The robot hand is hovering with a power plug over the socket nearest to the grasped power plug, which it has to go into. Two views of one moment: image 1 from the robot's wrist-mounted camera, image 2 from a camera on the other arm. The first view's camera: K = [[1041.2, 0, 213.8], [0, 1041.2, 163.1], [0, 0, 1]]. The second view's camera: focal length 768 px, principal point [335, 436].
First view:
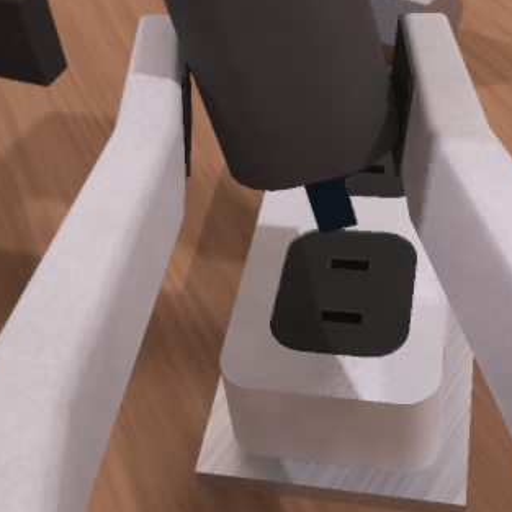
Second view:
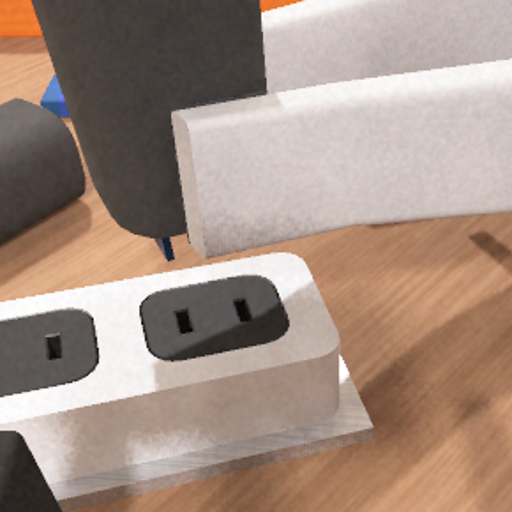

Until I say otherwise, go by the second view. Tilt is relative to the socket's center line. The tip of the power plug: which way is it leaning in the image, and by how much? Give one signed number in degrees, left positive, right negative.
-1.7°

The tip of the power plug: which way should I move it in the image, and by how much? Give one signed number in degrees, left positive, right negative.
1.7°

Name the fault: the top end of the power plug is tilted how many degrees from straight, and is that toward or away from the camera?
11.5 degrees toward the camera

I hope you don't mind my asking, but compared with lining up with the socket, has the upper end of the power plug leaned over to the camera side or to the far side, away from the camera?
Camera side

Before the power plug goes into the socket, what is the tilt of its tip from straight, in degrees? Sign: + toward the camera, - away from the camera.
-11.5°

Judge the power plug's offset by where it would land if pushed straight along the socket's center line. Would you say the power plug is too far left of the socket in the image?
Yes

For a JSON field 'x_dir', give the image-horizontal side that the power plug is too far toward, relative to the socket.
left

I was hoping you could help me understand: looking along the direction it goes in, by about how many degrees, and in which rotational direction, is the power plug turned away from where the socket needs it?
12.2° counterclockwise

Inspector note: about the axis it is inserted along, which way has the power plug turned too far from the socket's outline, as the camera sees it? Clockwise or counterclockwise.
counterclockwise

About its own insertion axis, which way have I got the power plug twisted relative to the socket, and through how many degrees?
Counterclockwise, through 12.2 degrees.

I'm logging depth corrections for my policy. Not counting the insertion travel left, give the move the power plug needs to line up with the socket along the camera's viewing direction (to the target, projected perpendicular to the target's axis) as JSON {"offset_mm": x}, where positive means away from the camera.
{"offset_mm": 0.7}

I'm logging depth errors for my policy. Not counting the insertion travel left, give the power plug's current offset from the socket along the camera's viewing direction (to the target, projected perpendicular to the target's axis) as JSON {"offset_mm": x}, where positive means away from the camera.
{"offset_mm": -0.7}

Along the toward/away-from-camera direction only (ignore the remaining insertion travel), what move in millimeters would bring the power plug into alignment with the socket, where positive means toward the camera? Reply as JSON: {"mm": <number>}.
{"mm": -0.7}
